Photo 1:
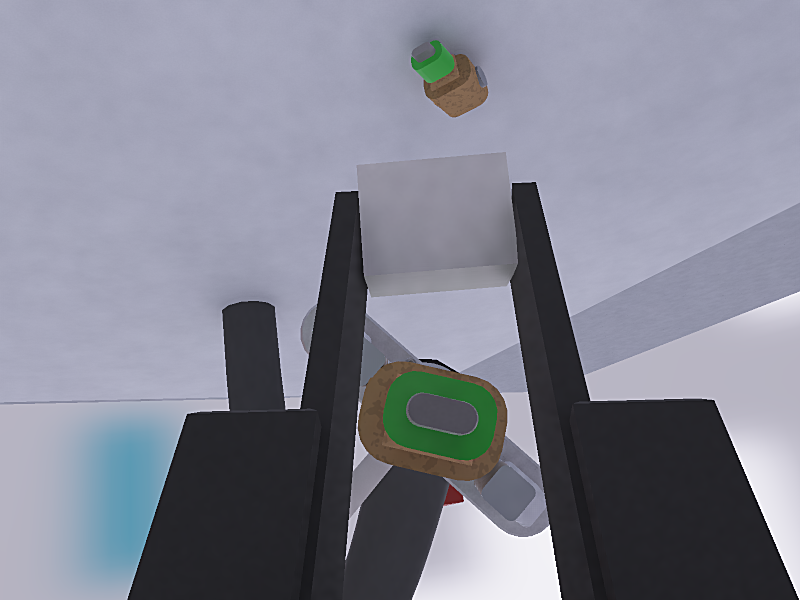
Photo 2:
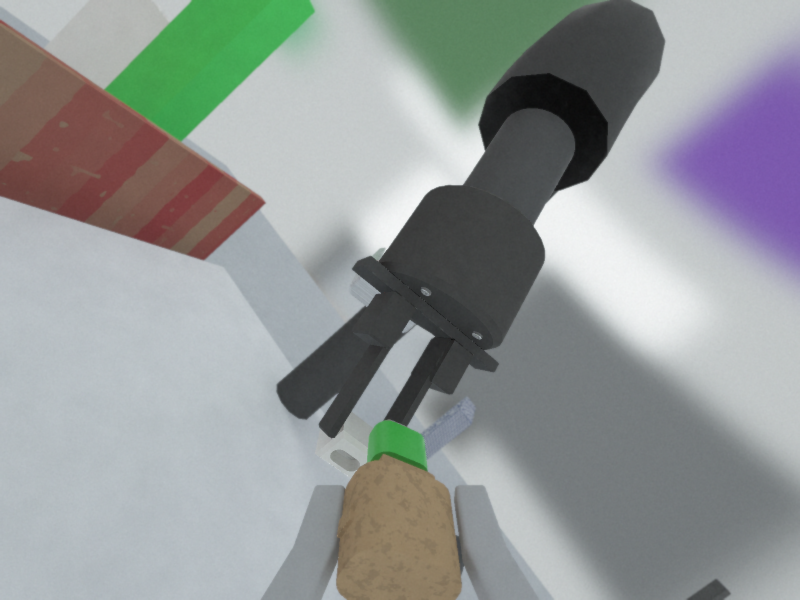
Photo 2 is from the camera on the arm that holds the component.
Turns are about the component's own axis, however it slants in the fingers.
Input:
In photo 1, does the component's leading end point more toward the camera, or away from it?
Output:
Toward

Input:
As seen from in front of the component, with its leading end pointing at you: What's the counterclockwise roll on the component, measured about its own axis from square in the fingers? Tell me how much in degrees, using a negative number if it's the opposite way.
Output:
29

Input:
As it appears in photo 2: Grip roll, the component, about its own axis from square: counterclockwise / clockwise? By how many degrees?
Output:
Clockwise, 29°

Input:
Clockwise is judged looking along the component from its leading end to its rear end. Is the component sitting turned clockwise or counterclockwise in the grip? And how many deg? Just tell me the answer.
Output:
Counterclockwise, 29°

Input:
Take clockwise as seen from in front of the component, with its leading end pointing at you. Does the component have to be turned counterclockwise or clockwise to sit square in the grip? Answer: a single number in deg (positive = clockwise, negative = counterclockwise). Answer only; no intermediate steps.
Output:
29
